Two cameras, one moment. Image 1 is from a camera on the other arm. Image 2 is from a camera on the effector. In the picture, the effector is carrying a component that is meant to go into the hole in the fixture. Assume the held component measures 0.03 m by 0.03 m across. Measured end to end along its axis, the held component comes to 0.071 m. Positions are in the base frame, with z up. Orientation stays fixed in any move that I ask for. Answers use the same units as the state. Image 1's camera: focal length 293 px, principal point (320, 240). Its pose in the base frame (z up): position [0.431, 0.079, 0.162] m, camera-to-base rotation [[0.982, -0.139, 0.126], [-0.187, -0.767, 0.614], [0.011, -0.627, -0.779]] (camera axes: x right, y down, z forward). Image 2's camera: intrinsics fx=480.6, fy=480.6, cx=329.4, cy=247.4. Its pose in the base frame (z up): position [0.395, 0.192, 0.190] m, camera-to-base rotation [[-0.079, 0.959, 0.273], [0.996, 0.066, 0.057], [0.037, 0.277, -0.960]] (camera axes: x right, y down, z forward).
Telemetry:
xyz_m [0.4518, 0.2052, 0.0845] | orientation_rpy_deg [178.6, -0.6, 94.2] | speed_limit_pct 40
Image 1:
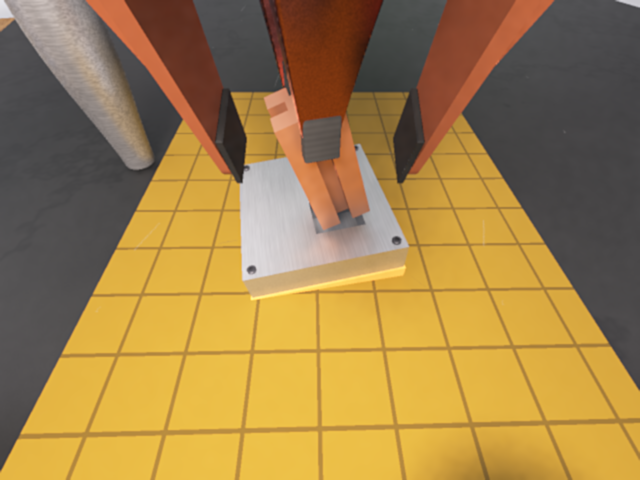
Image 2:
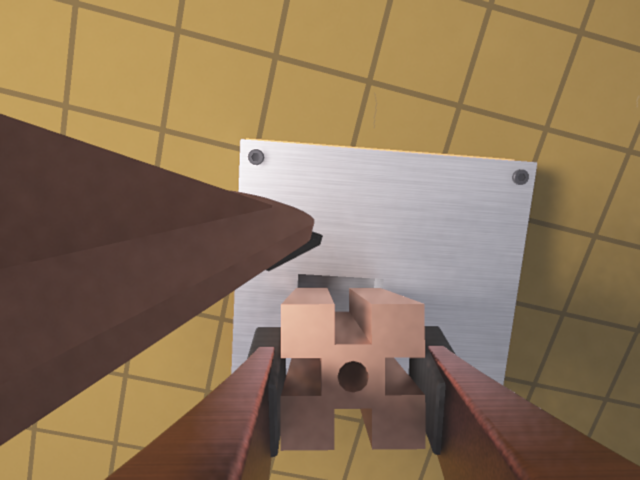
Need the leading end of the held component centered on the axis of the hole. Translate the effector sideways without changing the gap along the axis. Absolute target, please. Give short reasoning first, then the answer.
Now at [0.4518, 0.2052, 0.0845]
Move by [-0.0025, 0.0001, -0.0002]
x: 0.4518 - 0.0025 = 0.4493
y: 0.2052 + 0.0001 = 0.2053
z: 0.0845 - 0.0002 = 0.0843
Answer: [0.4493, 0.2053, 0.0843]
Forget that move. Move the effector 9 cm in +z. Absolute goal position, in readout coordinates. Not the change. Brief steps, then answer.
Now at [0.4518, 0.2052, 0.0845]
Move by [0.0000, 0.0000, 0.0900]
x: 0.4518 + 0.0000 = 0.4518
y: 0.2052 + 0.0000 = 0.2052
z: 0.0845 + 0.0900 = 0.1745
Answer: [0.4518, 0.2052, 0.1745]
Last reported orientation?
[178.6, -0.6, 94.2]
